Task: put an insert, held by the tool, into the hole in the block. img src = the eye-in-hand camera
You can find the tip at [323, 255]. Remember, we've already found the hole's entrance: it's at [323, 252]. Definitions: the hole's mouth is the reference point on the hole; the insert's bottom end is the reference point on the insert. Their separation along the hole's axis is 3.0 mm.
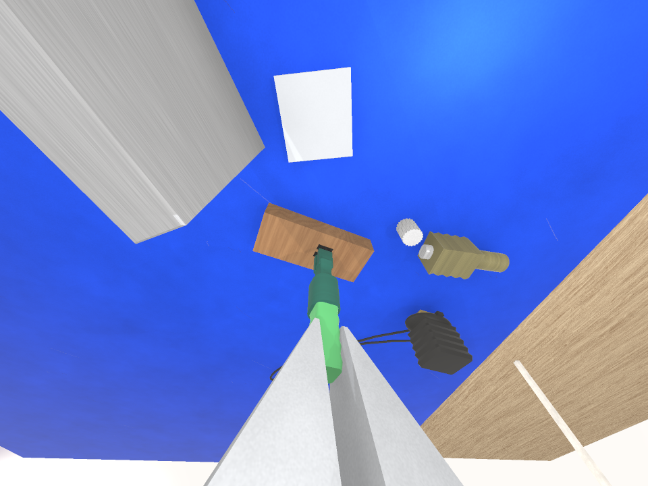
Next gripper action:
It's lined up and straight, so slide it straight in.
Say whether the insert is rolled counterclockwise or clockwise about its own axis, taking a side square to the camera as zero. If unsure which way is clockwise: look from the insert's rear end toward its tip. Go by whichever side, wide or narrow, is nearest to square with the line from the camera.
clockwise
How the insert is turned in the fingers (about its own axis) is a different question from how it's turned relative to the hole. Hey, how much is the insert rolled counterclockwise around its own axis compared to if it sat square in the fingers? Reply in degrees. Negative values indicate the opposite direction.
2.7
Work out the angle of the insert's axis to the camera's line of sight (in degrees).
36.7
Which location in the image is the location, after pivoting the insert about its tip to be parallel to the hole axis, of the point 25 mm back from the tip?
[323, 279]
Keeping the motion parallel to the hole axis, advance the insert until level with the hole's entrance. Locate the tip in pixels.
[322, 252]
